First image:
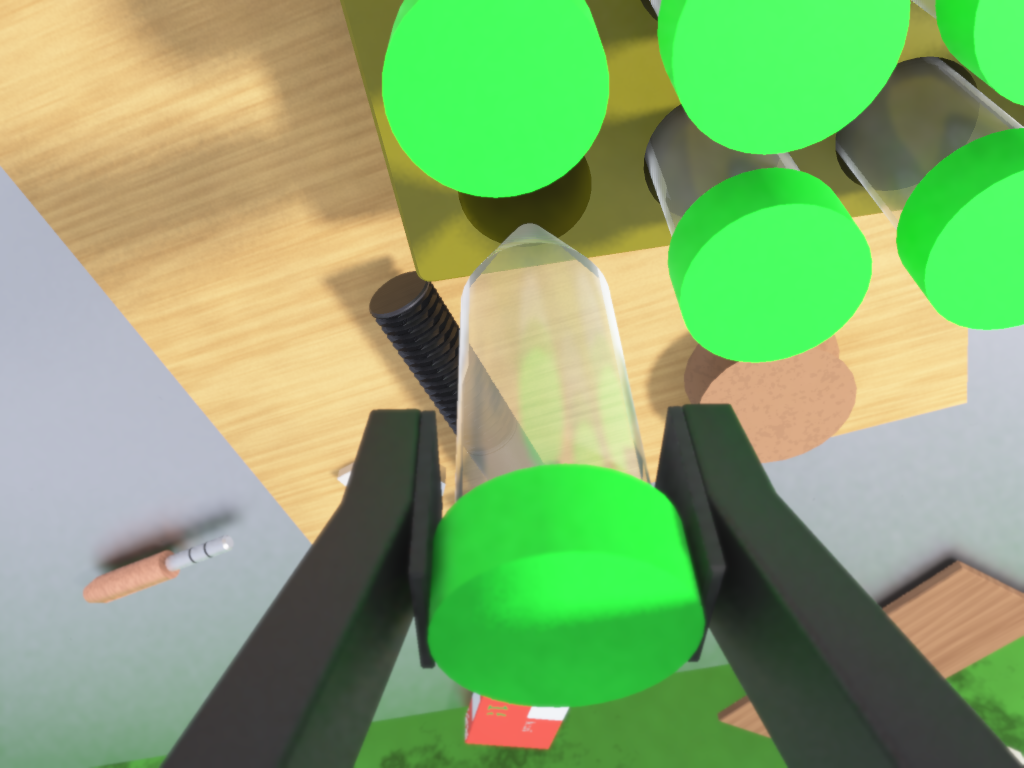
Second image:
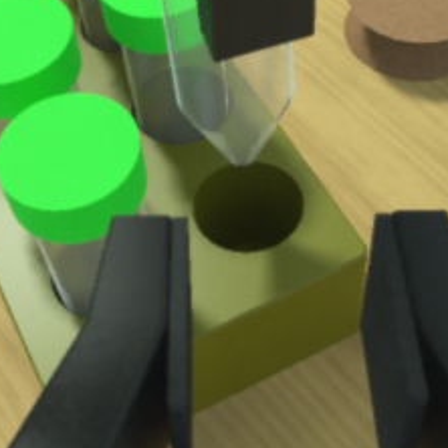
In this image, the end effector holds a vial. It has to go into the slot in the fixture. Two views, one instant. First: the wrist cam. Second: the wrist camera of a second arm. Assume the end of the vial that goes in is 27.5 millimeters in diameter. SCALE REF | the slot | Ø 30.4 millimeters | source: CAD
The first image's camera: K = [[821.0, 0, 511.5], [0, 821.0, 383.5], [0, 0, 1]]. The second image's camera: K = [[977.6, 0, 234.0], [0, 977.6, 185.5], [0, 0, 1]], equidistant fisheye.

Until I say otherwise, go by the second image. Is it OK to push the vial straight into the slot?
Yes. It's lined up and straight, so slide it straight in.
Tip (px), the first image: (529, 238)
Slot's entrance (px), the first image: (524, 188)
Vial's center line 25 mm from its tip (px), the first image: (535, 308)
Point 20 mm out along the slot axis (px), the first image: (528, 233)
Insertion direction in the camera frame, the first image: [-0.03, -0.65, 0.76]
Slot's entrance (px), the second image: (248, 205)
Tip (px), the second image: (241, 154)
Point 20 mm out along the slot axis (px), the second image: (243, 160)
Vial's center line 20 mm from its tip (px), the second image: (236, 102)
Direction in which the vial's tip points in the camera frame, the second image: [0.07, 0.59, 0.80]
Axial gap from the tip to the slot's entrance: 22 mm
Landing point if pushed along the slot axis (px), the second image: (247, 205)
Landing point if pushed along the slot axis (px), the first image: (524, 187)
